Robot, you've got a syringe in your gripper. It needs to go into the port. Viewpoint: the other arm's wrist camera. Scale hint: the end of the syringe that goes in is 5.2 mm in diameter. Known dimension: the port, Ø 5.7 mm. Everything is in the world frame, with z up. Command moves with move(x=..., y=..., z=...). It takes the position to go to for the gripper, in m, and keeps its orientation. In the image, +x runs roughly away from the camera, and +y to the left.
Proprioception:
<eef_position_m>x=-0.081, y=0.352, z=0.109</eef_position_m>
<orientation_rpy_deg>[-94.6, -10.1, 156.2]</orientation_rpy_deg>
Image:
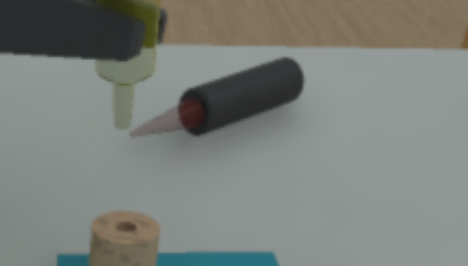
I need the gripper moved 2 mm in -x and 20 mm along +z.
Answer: move(x=-0.083, y=0.352, z=0.129)
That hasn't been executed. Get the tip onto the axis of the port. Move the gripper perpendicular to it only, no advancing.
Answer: move(x=-0.082, y=0.349, z=0.109)
